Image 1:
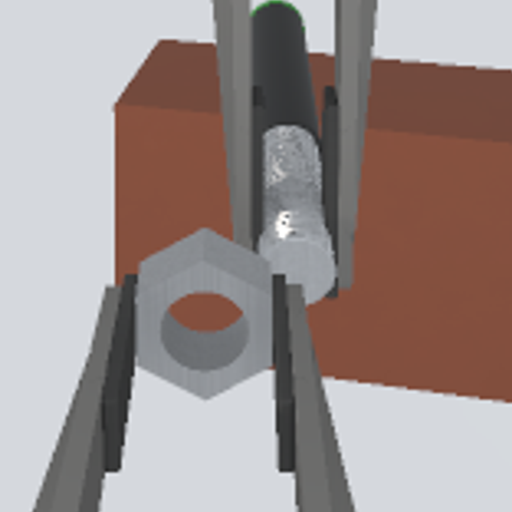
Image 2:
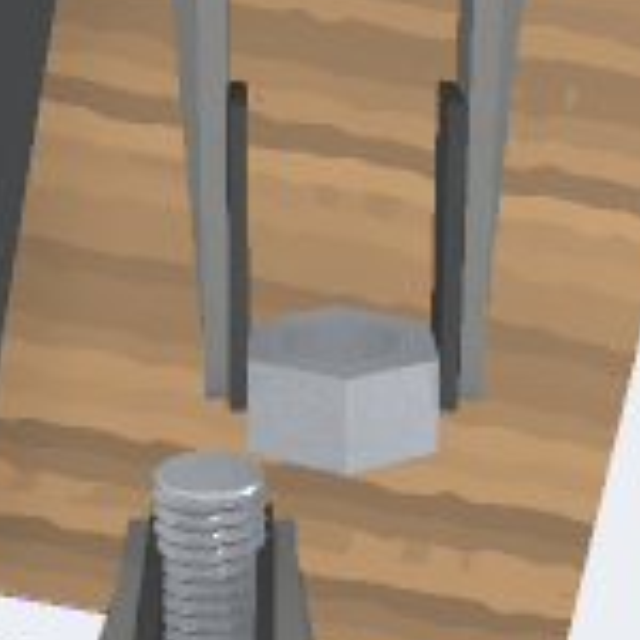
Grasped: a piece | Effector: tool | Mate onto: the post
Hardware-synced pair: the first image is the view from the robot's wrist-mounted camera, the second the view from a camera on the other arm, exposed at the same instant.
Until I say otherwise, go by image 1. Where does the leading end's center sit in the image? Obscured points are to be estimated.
[206, 294]

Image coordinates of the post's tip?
[297, 273]

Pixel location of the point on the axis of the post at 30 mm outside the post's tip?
[307, 389]

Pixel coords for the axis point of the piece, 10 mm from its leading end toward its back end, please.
[204, 331]

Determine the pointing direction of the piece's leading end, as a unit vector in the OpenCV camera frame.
[0.02, -0.28, 0.96]

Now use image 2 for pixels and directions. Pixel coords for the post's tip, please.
[209, 471]

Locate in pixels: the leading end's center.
[340, 432]

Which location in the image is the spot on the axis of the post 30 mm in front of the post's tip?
[207, 193]

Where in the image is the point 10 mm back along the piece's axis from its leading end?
[341, 342]

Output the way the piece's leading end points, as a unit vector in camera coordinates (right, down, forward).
[0.00, 0.97, 0.23]

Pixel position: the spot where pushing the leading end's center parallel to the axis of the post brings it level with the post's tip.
[339, 465]

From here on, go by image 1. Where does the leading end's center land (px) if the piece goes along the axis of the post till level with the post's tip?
[206, 282]
